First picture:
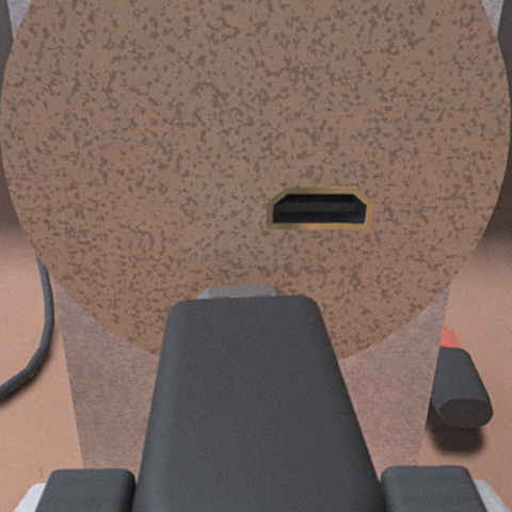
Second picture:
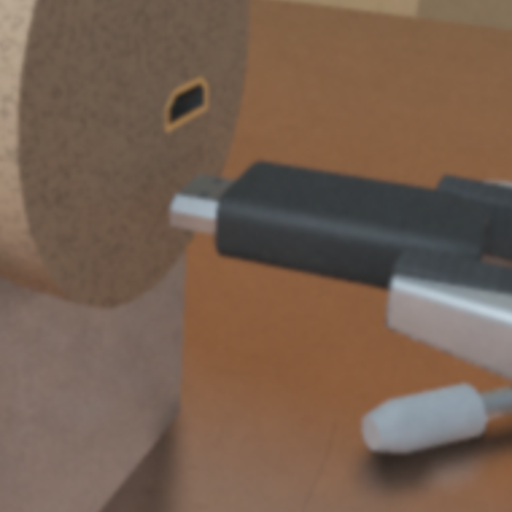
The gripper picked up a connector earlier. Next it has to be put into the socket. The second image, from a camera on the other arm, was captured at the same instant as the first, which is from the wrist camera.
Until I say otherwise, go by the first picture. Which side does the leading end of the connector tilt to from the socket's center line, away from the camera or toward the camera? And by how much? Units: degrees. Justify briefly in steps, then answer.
Leading end at (241, 297)
30 mm back along its center line: (252, 435)
If it were straight, that would be at (238, 439)
The difference has a component of 2.8 px toward the camera
At about 7.49 px/mm, that's 2.8 / 7.49 = 0.4 mm
Its rear end leans asin(0.4 / 30) = 1° that way, so its leading end points away from the camera
Answer: 1° away
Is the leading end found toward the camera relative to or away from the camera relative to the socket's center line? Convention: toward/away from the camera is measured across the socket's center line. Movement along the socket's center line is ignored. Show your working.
The first picture: leading end at (241, 297), socket at (319, 208)
The second picture: leading end at (186, 196), socket at (187, 101)
Let g be the gap along the axis, d the offset away from the first picture's camera, and s the offset to the right in the first picture
s ≈ -13.7 mm
In the first picture it looks 8.9 mm out along the axis: 0.36 g + 0.91 d + 0.21 s = 8.9
In the second picture it looks 2.6 mm out along the axis: 0.91 g + 0.19 d + 0.37 s = 2.6
Solving: g = 6.2 mm, d = 10.5 mm
Answer: Away
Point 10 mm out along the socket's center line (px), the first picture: (328, 233)
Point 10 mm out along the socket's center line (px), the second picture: (239, 111)
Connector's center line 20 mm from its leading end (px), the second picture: (302, 217)
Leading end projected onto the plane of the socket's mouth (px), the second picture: (153, 188)
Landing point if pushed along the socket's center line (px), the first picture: (241, 278)
